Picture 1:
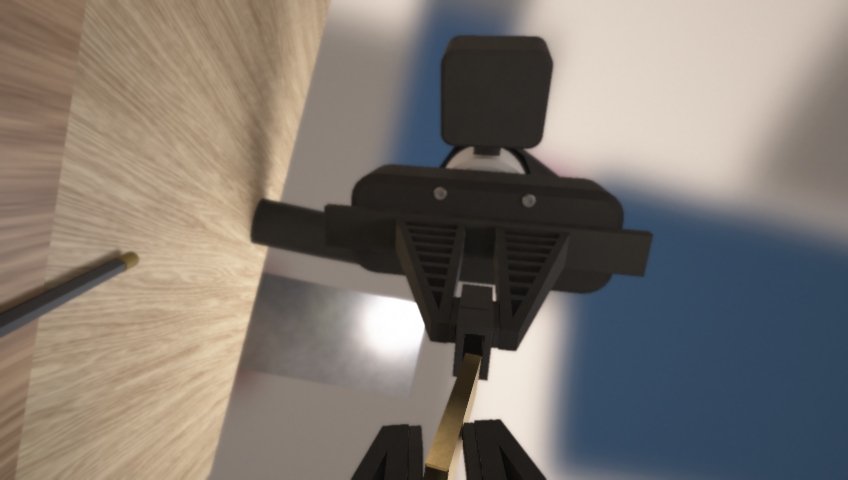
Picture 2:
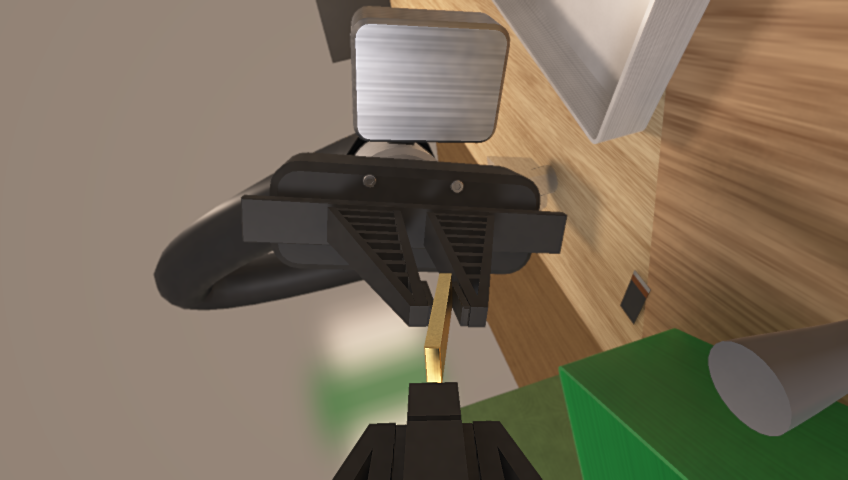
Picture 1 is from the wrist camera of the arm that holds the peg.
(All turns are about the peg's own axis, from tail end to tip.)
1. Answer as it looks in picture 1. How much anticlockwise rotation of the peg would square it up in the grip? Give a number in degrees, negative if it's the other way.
9
